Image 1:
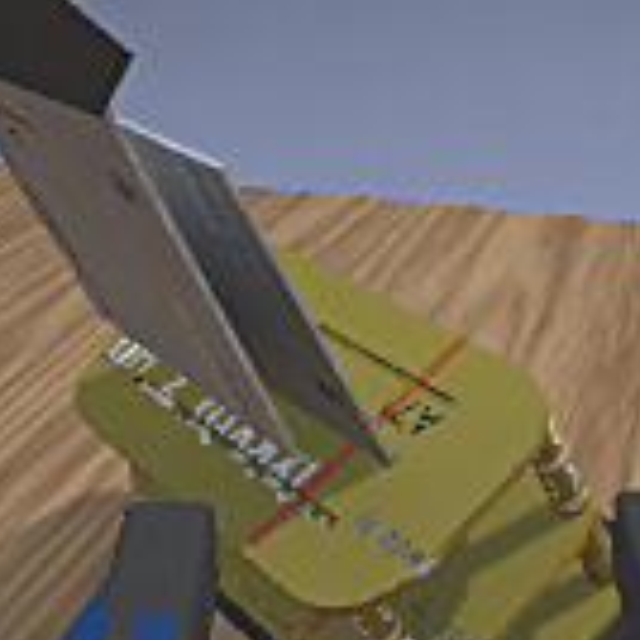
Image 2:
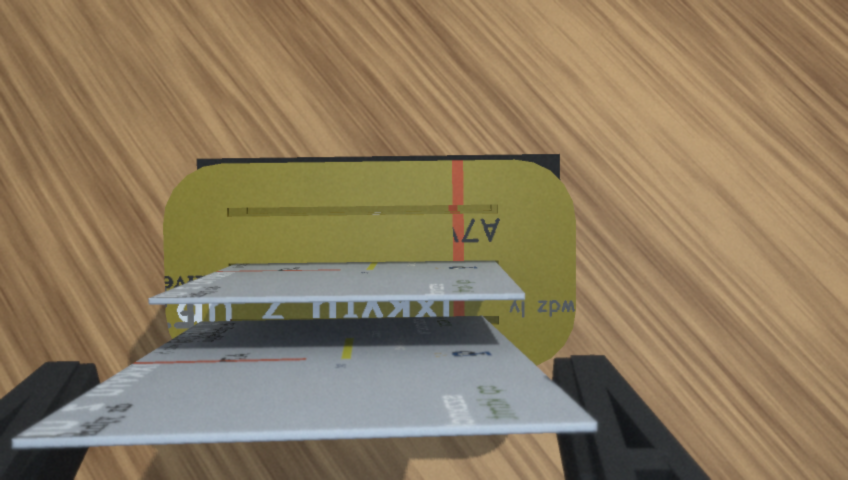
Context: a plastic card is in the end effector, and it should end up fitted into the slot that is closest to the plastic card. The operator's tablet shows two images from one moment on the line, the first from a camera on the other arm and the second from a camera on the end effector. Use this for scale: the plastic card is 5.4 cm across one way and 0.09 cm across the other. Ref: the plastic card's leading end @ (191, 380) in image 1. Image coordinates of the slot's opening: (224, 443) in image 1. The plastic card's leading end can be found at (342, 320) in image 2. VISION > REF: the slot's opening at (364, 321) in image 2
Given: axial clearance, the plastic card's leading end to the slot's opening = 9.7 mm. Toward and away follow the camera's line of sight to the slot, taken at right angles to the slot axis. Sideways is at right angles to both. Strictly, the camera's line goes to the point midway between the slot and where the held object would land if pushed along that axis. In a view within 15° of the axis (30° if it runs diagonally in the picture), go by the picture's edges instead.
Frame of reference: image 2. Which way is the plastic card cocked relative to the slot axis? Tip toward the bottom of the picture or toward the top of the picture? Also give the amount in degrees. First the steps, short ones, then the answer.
Tip at (342, 320)
50 mm back along its center line: (329, 366)
If it were straight, that would be at (306, 378)
The difference has a component of 11.0 px toward the top of the picture
At about 7.36 px/mm, that's 11.0 / 7.36 = 1.5 mm
Its tail end leans asin(1.5 / 50) = 2° that way, so its tip points toward the bottom of the picture
Final answer: 2° down
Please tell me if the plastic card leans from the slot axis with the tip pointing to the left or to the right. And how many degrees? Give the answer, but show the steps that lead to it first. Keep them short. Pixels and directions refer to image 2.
Tip at (342, 320)
50 mm back along its center line: (329, 366)
If it were straight, that would be at (306, 378)
The difference has a component of 23.6 px to the right
At about 7.43 px/mm, that's 23.6 / 7.43 = 3.2 mm
Its tail end leans asin(3.2 / 50) = 4° that way, so its tip points to the left
Final answer: 4° left
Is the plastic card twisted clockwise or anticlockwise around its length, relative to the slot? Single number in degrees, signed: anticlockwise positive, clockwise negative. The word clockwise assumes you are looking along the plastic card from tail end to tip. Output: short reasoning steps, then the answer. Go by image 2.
Across its tip, its midline runs from (207, 323) to (475, 318)
Matched to the slot, that would run from (207, 323) to (475, 318)
So it's rolled about 0°
Final answer: 0
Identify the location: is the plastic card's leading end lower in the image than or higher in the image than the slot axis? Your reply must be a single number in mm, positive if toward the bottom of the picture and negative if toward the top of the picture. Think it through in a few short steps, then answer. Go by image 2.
Tip at (342, 320), slot at (364, 321)
Gap along the axis ≈ 9.7 mm
Pushed straight in, it lands at (347, 313)
Its miss has a component of 8.3 px toward the top of the picture
Scale that way ≈ 4.87 px/mm
Offset = 8.3 / 4.87 = 1.7 mm
Final answer: -1.7
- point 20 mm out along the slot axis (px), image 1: (160, 346)
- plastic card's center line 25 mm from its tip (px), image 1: (117, 253)
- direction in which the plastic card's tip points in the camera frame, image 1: [0.32, 0.77, 0.55]
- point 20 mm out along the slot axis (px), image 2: (356, 338)
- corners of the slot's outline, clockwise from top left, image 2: (232, 319), (496, 315), (496, 324), (232, 327)
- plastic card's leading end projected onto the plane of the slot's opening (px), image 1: (221, 425)
